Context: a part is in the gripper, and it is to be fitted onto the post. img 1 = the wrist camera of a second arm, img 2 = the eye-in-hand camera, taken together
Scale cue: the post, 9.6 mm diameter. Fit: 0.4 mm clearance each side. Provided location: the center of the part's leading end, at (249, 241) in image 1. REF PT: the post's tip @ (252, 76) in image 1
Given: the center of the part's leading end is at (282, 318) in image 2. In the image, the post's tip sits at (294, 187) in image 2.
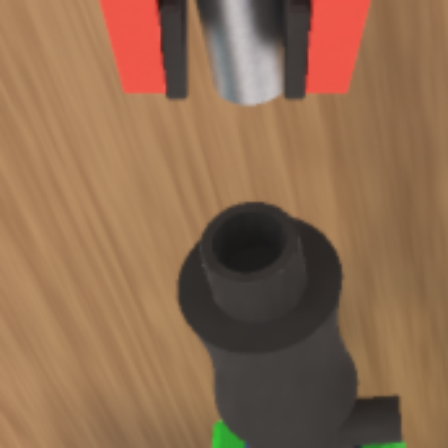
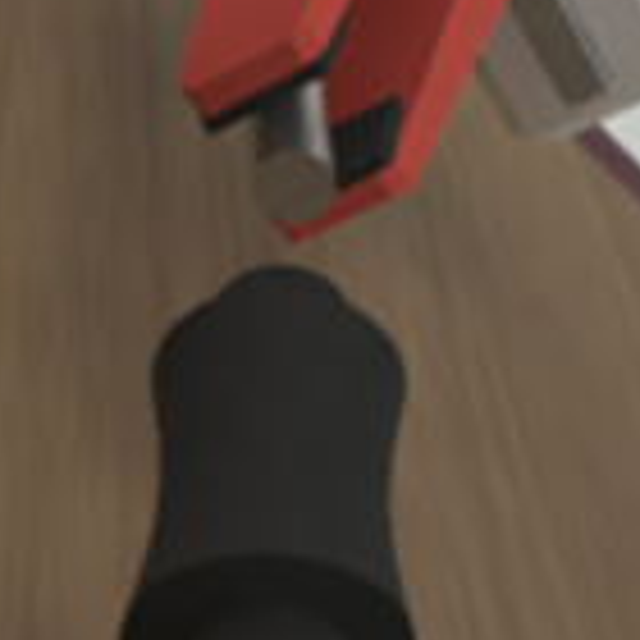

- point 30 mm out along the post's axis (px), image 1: (279, 242)
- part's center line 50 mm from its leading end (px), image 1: (291, 408)
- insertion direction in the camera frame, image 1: [-0.11, -0.53, -0.84]
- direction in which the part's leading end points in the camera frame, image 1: [-0.13, -0.45, -0.89]
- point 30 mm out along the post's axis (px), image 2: (307, 347)
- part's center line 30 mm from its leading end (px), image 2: (272, 544)
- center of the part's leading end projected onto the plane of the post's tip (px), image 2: (271, 161)
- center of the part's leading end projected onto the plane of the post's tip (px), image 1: (216, 77)
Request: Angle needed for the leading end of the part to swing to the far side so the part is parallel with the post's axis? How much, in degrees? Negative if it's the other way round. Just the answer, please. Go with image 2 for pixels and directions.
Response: 4
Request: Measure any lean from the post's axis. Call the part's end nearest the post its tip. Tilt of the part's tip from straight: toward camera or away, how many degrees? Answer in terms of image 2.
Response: Toward, 4°
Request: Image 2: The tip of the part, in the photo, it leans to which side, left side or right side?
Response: right
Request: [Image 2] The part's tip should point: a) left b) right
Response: a
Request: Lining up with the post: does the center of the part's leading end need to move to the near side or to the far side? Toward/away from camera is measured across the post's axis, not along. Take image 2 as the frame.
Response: far side
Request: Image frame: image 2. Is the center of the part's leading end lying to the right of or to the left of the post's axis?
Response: left
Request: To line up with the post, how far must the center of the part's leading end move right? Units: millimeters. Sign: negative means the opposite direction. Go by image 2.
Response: 2
